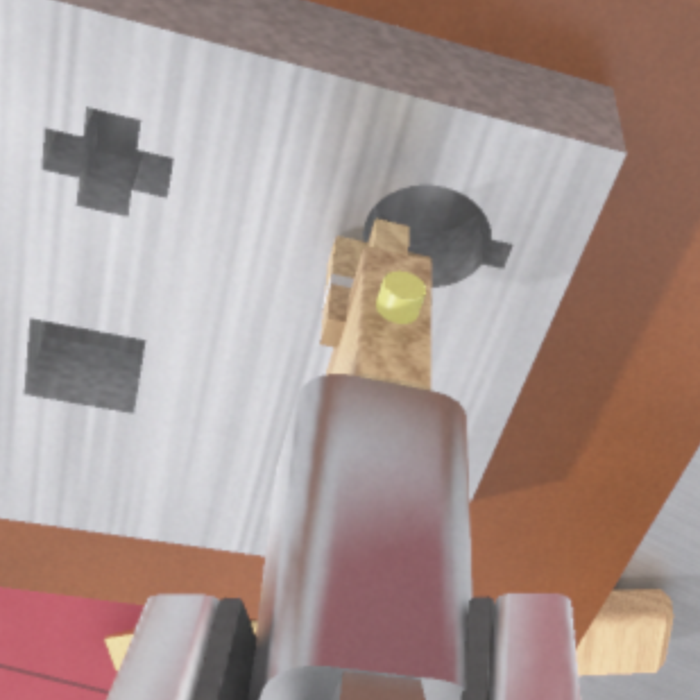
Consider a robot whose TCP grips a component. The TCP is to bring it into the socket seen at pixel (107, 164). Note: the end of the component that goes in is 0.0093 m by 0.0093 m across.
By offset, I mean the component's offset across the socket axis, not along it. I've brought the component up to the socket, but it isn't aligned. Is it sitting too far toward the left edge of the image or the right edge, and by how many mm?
The right edge, 25.0 mm
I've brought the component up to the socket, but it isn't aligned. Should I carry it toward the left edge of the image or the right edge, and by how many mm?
The left edge, 25.0 mm
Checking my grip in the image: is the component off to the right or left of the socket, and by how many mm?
Right, 25.0 mm
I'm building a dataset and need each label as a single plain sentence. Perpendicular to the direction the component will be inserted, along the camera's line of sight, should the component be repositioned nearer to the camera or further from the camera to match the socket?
It should be repositioned nearer to the camera.
